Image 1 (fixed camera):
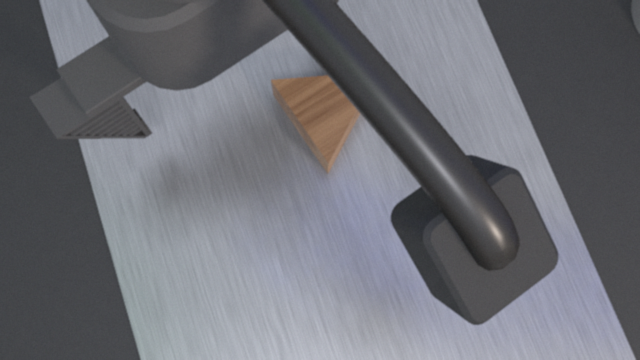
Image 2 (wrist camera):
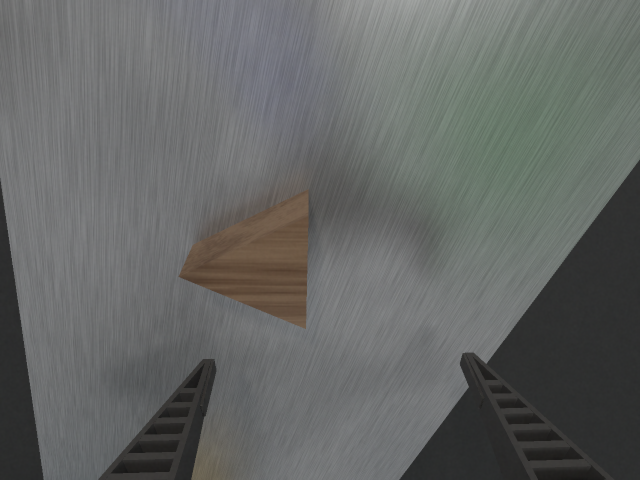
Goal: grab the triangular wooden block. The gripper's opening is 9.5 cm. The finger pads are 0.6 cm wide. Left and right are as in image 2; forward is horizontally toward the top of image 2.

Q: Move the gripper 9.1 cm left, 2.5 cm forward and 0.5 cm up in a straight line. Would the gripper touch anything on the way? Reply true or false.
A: false
